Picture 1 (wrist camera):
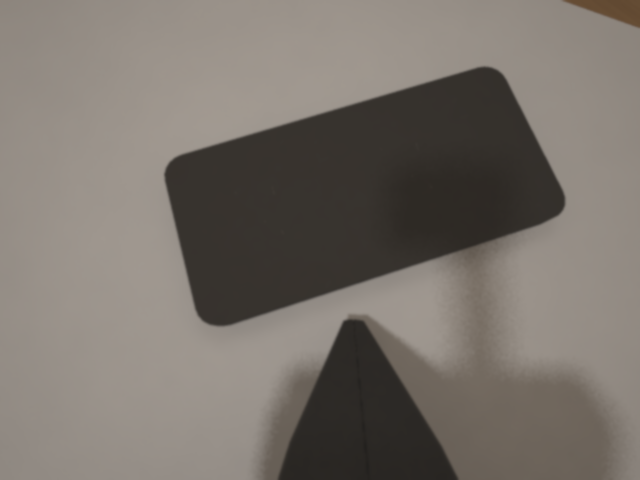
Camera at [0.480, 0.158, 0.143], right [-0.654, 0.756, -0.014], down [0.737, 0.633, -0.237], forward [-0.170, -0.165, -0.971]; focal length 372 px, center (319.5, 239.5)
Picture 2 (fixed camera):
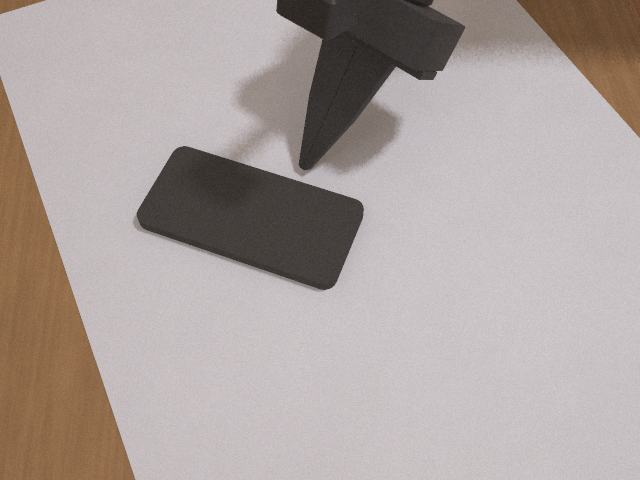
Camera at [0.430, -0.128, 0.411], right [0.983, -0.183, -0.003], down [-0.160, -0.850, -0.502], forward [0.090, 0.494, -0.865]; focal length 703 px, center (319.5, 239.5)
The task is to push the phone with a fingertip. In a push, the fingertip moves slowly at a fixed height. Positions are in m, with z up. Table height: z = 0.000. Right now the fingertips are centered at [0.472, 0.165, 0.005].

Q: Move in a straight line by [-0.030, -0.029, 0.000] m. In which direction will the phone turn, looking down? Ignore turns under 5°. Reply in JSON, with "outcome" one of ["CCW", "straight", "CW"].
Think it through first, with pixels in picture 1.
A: The push goes from [352, 325] to [344, 215].
In picture 1, it goes mostly up.
The center of mass is at [360, 189].
The push's line passes left of the center of mass.
Pushing up, left of the center of mass, turns it clockwise.
Answer: {"outcome": "CW"}
